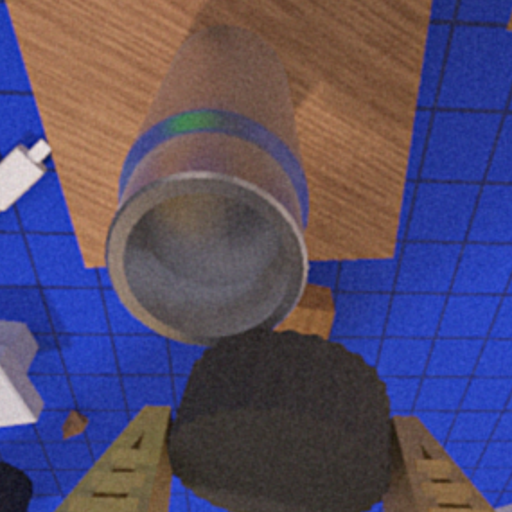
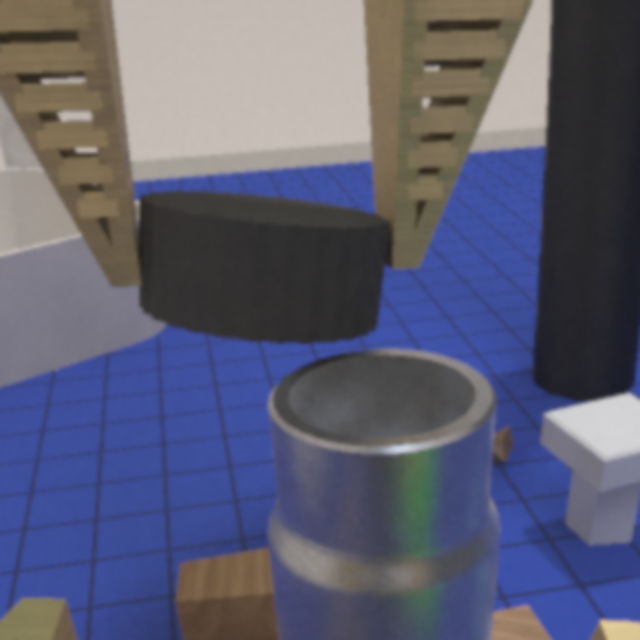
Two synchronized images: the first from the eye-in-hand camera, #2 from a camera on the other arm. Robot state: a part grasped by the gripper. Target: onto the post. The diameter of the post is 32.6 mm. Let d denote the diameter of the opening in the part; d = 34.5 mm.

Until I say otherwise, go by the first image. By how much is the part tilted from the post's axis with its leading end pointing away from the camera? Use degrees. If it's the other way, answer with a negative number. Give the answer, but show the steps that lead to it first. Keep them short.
If it were straight, the part would be seen about 46° from end-on
It's seen about 53° from end-on
Its rear end leans 53 - 46 = 7° further from the camera, so its leading end points nearer to the camera
Answer: -7
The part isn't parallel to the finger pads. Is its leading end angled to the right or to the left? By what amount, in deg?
8° right
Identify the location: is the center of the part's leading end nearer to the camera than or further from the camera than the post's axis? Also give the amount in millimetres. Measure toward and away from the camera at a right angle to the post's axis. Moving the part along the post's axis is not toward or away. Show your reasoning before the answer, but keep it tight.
The first image: leading end at [287, 400], post at [207, 272]
The second image: leading end at [260, 313], post at [381, 392]
Let g be the gap along the axis, d the offset away from the first image's camera, and s the offset to the right in the first image
s ≈ 14.0 mm
In the first image it looks 21.7 mm out along the axis: 0.53 g + 0.84 d - 0.13 s = 21.7
In the second image it looks 13.2 mm out along the axis: 0.9 g + 0.43 d - 0.1 s = 13.2
Solving: g = 4.1 mm, d = 25.4 mm
Answer: 25.4 mm further
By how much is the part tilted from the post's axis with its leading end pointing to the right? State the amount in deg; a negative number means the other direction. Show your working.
Leading end at [287, 400]
10 mm back along its center line: [280, 445]
If it were straight, that would be at [290, 441]
The difference has a component of 9.4 px to the left
At about 5.64 px/mm, that's 9.4 / 5.64 = 1.7 mm
Its rear end leans asin(1.7 / 10) = 10° that way, so its leading end points to the right
Answer: +10
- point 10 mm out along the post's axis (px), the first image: [203, 308]
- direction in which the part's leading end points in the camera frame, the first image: [0.13, -0.75, 0.65]
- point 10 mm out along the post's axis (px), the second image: [380, 326]
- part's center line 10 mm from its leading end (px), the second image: [264, 249]
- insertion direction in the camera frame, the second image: [0.04, 0.82, 0.58]
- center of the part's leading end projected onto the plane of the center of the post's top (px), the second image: [262, 337]
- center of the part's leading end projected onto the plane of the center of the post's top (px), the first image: [286, 385]
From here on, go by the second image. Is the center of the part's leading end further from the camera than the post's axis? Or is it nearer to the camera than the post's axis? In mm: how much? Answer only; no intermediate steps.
23.1 mm further
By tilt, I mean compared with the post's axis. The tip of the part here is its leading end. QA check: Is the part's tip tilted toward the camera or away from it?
The tip is tilted 9° toward the camera.
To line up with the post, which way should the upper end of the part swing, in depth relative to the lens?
Toward the lens
